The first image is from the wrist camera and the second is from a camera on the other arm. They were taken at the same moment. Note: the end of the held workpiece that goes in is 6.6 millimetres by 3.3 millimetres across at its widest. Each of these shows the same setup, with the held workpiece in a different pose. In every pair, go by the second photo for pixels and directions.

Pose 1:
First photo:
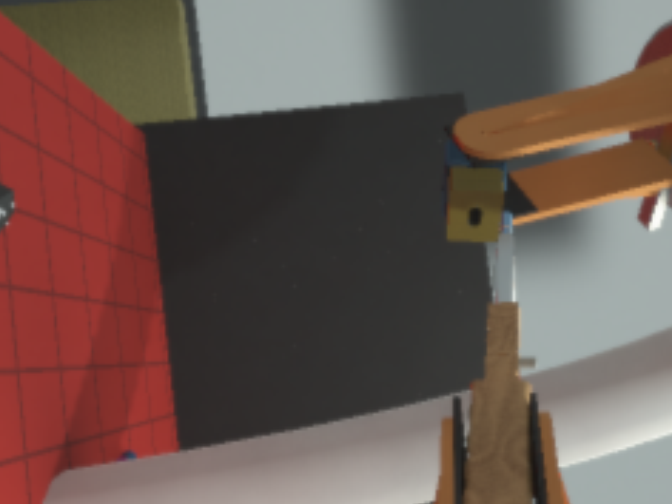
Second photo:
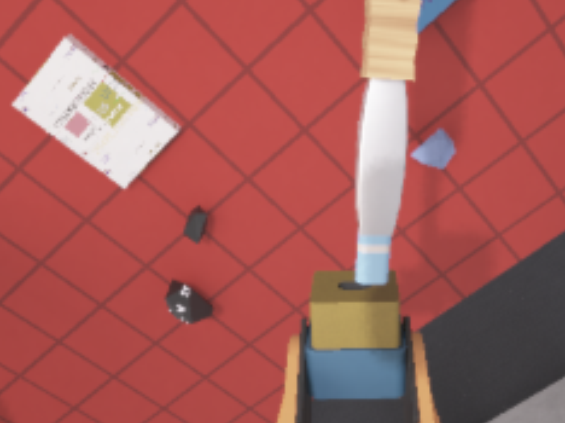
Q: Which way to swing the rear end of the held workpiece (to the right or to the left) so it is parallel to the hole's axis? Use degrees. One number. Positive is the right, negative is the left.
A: -4
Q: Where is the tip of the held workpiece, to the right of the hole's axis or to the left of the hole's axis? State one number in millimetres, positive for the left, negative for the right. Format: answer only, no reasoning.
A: -3.6
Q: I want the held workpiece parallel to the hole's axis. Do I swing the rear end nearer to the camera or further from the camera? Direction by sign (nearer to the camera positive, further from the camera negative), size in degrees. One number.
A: 5
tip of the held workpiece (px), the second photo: (371, 281)

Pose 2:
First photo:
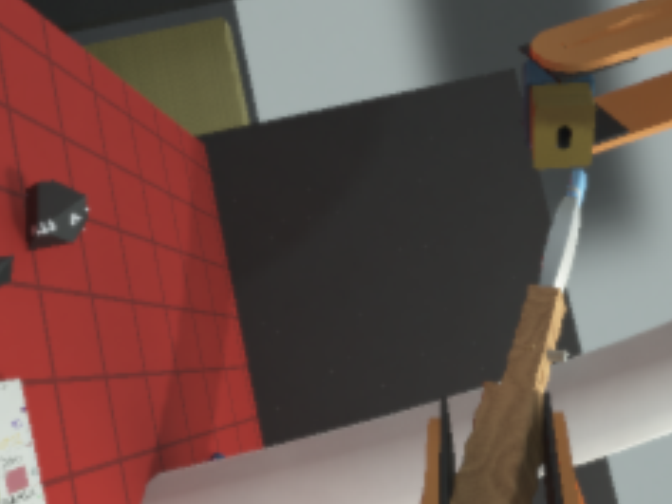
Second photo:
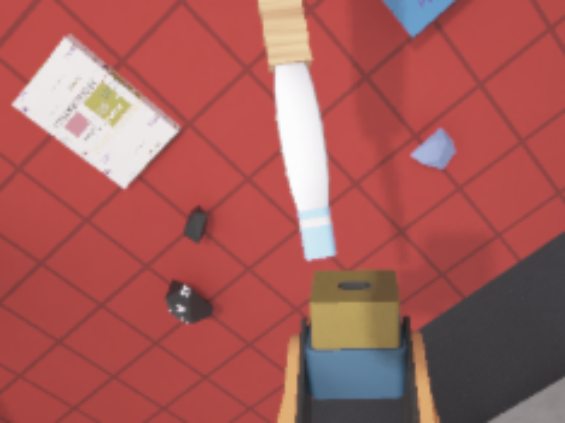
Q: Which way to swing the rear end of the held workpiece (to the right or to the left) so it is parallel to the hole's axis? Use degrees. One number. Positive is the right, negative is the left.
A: 7
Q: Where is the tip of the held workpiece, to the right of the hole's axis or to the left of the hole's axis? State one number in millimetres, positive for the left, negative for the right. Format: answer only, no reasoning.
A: 7.1
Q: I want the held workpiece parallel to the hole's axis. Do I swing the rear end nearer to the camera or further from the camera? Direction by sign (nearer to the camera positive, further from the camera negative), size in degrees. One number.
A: 18
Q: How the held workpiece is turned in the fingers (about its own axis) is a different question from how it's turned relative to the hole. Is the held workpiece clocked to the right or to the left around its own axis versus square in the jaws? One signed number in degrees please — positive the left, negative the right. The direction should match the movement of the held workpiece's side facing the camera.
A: -11
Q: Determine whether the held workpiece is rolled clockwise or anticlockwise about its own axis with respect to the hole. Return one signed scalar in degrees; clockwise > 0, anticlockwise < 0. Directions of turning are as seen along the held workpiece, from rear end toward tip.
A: -10
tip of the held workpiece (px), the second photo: (321, 256)

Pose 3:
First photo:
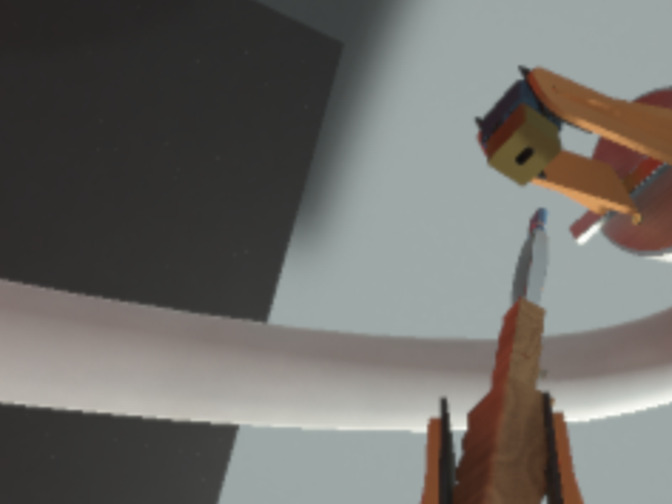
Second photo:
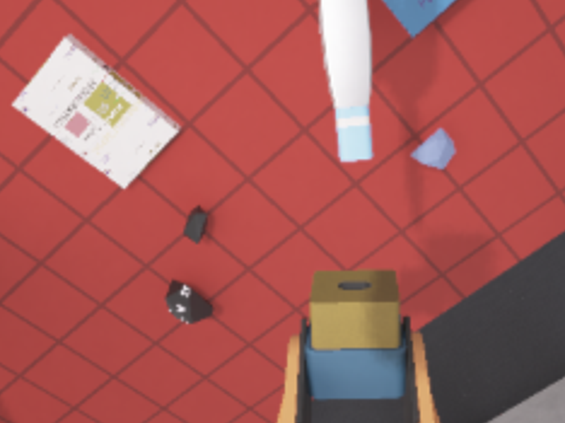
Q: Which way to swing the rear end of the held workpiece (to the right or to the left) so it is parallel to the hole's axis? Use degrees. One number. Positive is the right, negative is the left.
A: 4
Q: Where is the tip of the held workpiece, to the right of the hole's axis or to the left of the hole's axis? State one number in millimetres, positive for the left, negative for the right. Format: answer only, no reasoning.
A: -0.9
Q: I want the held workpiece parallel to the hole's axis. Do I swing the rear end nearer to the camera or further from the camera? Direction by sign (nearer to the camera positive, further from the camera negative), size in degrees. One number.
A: 10
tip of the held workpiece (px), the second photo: (356, 159)

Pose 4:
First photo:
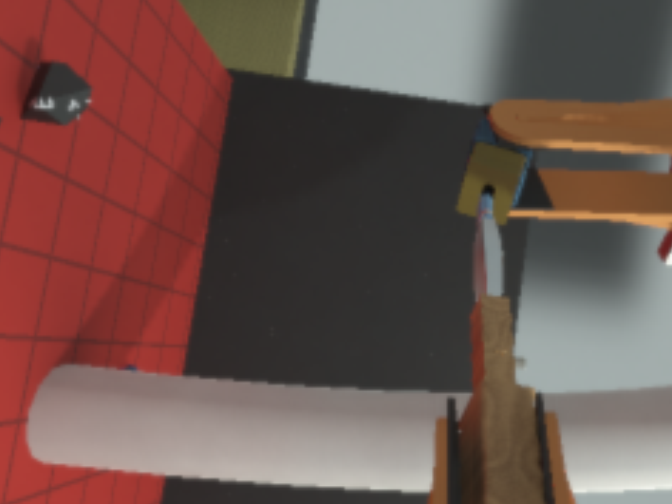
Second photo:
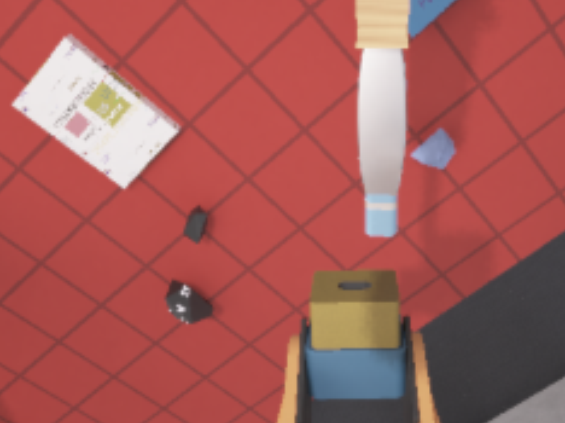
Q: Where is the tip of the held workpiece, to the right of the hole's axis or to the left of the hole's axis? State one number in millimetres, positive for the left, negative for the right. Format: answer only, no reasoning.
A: -5.8
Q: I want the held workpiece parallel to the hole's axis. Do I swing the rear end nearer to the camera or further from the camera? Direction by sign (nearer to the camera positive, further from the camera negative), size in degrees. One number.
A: -13
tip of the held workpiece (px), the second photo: (381, 232)

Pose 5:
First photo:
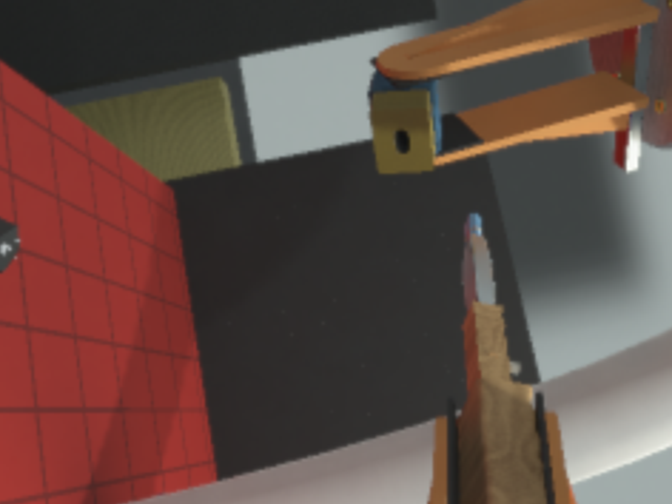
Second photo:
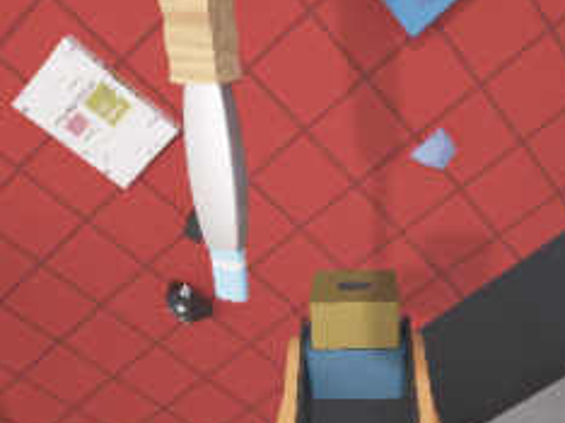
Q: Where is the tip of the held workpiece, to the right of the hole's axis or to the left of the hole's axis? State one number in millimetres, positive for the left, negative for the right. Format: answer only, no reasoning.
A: 24.9
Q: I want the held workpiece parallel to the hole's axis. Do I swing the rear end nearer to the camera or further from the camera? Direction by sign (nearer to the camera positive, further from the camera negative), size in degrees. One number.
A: -3
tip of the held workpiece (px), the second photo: (233, 295)

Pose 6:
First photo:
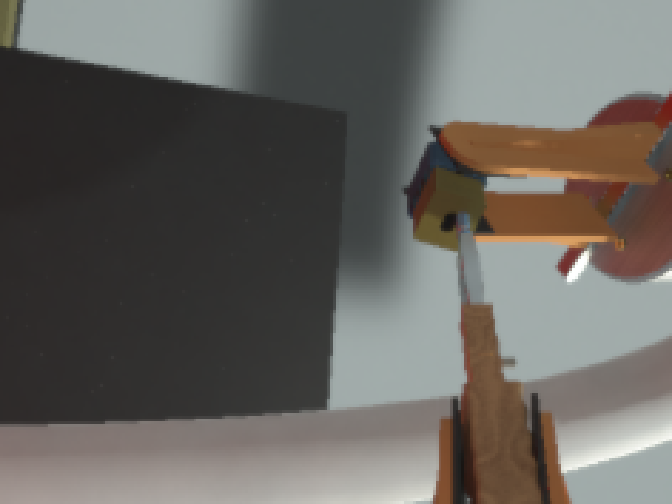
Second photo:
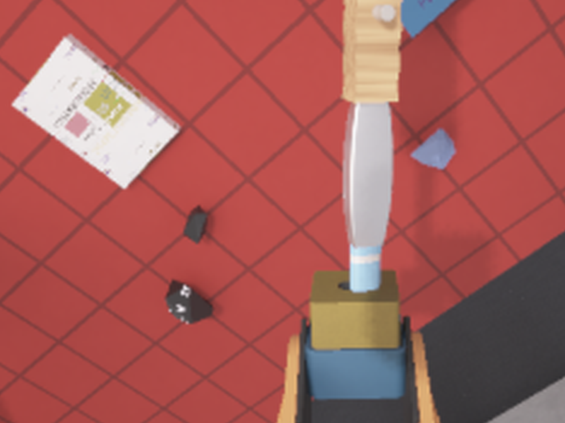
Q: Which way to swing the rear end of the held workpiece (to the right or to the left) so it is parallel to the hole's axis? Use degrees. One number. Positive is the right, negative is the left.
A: -2
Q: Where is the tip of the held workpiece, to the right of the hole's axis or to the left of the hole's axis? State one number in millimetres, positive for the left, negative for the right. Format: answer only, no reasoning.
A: -2.2
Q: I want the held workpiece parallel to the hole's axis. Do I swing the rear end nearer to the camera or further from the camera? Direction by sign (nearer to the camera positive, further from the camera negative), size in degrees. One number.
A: 0
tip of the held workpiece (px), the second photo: (364, 287)
